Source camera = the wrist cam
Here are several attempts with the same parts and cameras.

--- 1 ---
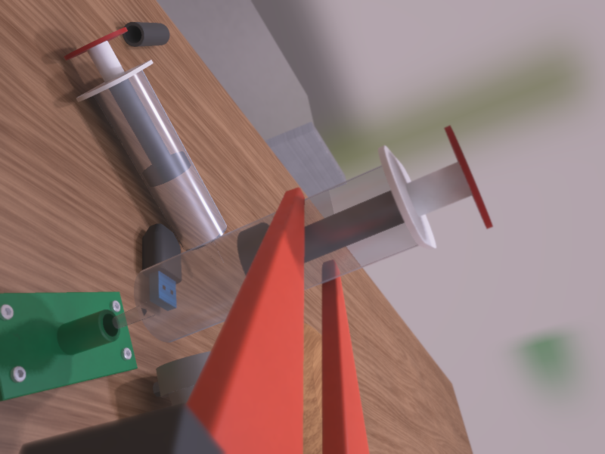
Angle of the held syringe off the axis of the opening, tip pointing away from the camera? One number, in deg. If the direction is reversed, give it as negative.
2
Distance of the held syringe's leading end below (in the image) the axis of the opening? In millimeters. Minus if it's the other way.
0.0
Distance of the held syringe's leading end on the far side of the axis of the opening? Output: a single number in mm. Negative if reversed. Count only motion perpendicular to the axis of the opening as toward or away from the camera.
1.2

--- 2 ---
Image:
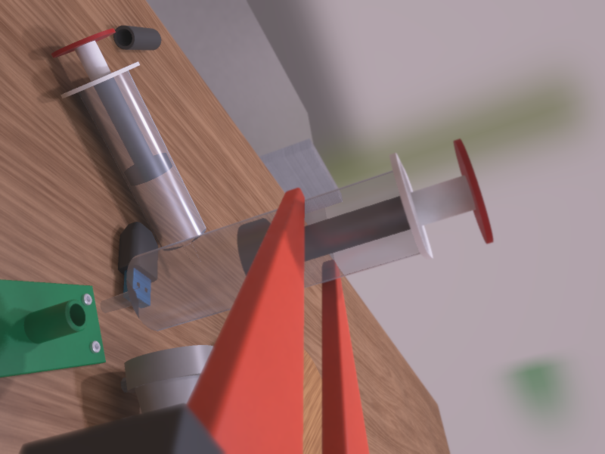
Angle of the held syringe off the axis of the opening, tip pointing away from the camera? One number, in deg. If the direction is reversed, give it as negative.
0
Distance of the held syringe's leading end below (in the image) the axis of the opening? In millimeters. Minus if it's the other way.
0.0
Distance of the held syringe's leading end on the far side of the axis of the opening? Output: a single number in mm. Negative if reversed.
-1.6
